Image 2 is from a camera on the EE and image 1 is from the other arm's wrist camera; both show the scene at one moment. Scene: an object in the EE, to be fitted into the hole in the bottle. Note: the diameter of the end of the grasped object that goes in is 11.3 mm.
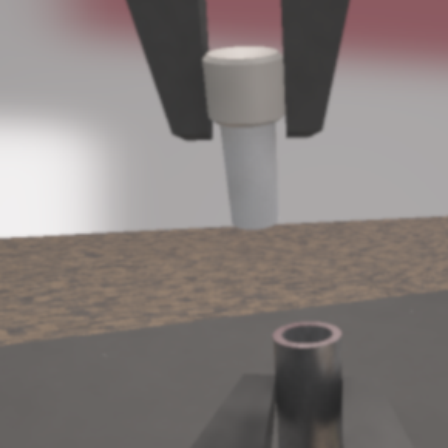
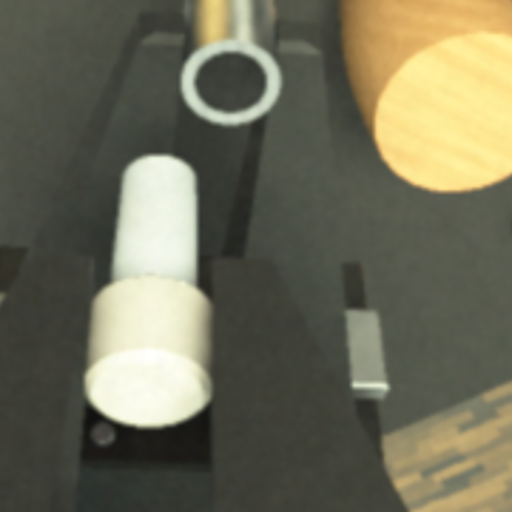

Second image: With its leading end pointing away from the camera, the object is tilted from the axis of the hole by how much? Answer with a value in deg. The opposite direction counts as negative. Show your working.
If it were straight, the object would be seen about 37° from end-on
It's seen about 47° from end-on
Its tail end leans 47 - 37 = 10° away from the camera, so its leading end points toward the camera
Answer: -10
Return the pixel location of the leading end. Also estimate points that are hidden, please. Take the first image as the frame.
(255, 220)
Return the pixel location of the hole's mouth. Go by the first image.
(307, 334)
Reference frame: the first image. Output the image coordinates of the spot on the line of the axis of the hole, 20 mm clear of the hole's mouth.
(304, 251)
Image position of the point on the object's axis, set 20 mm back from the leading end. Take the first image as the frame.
(248, 131)
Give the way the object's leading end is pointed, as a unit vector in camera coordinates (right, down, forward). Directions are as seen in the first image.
[0.02, 0.89, 0.46]
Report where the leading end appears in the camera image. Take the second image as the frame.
(159, 181)
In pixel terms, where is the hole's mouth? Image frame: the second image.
(230, 82)
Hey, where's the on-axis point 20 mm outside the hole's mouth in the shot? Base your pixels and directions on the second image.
(232, 154)
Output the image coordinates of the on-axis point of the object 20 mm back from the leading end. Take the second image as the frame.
(153, 292)
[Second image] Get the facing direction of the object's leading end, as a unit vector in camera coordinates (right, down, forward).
[0.01, -0.69, 0.72]
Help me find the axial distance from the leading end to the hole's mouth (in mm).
27.3
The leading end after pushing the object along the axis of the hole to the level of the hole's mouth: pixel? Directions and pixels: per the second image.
(165, 79)
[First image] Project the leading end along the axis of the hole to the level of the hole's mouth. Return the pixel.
(261, 335)
